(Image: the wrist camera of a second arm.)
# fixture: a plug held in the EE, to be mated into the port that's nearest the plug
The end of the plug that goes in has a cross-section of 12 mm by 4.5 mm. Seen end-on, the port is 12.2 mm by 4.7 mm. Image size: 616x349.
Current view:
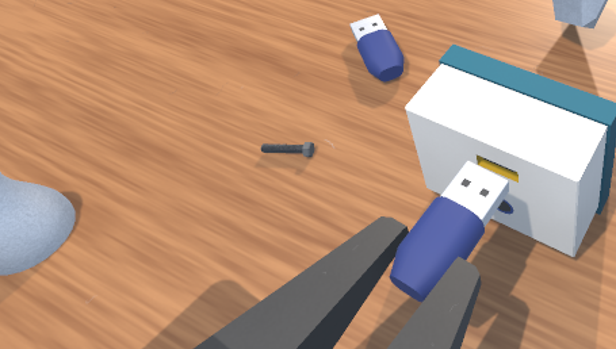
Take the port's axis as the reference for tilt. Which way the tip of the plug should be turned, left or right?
It should be turned to the left.
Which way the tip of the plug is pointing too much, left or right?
It points too much to the right.
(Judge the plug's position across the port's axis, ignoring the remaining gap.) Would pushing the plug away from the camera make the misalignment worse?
No
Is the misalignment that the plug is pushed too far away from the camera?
No
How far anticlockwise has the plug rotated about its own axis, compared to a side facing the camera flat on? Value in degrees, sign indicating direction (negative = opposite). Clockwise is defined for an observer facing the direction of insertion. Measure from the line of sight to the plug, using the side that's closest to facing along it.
22
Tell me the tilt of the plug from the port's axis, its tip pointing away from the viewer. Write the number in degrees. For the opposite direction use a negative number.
-1
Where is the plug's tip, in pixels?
[488, 174]
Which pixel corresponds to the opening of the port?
[497, 168]
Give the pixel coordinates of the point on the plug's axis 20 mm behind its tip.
[440, 242]
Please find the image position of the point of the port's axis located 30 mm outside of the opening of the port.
[431, 271]
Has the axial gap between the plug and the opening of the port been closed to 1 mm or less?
no
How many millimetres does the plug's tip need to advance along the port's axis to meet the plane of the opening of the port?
5.1 mm
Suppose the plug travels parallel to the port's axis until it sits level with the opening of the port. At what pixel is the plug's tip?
[498, 159]
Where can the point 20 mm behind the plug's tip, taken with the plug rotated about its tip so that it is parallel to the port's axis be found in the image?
[443, 244]
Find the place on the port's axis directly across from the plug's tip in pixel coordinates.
[487, 184]
